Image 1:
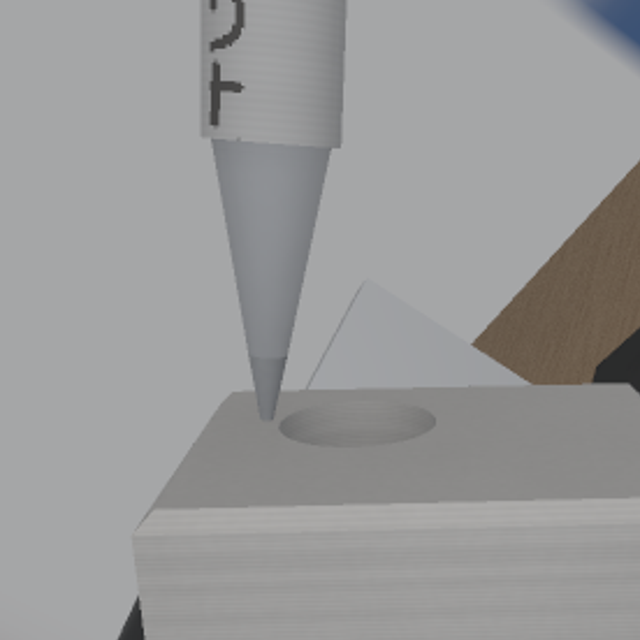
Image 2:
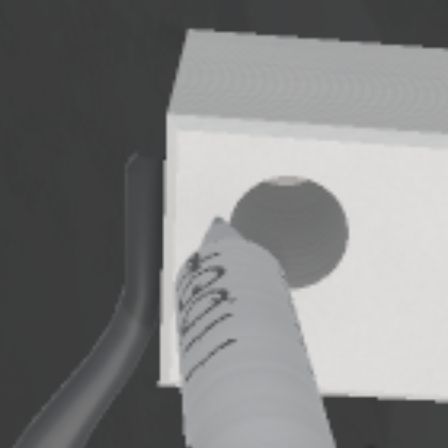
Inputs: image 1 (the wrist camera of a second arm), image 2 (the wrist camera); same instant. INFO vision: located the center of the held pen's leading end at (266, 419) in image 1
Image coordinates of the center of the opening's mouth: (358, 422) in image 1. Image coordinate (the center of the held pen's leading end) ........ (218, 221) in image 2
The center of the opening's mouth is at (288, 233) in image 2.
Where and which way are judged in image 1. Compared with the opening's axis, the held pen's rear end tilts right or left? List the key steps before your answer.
Leading end at (266, 419)
20 mm back along its center line: (271, 179)
If it were straight, that would be at (247, 178)
The difference has a component of 23.4 px right
At about 12.72 px/mm, that's 23.4 / 12.72 = 1.8 mm
Its rear end leans asin(1.8 / 20) = 5° that way, so its leading end points left
Answer: Right
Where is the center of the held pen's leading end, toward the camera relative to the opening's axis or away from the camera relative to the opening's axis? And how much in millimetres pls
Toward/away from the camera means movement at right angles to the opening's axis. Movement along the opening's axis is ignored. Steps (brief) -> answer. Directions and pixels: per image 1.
Image 1: leading end at (266, 419), opening at (358, 422)
Image 2: leading end at (218, 221), opening at (288, 233)
Let g be the gap along the axis, d the offset away from image 1's camera, and s the offset to the right in image 1
s ≈ -7.7 mm
In image 1 it looks 0.6 mm out along the axis: 0.96 g + 0.29 d + 0.01 s = 0.6
In image 2 it looks -1.6 mm out along the axis: 0.34 g - 0.94 d - 0.03 s = -1.6
Solving: g = 0.1 mm, d = 2.0 mm
Answer: Away, 2.0 mm
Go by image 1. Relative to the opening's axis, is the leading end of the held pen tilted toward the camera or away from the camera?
Toward
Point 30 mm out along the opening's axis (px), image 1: (339, 43)
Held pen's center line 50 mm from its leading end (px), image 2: (253, 413)
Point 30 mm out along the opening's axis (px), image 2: (291, 345)
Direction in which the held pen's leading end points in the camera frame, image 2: [-0.14, -0.41, 0.90]
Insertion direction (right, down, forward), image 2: [-0.05, -0.45, 0.89]
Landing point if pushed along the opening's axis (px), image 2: (218, 220)
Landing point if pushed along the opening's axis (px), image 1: (267, 421)
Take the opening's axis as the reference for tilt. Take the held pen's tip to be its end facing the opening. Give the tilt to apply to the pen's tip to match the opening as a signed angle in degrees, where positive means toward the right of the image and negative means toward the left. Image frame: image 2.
+5°
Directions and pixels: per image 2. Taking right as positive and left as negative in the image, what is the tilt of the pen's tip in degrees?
-5°
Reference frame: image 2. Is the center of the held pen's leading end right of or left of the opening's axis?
Left
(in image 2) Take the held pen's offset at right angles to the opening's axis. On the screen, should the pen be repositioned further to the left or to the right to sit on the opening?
It should be repositioned further to the right.
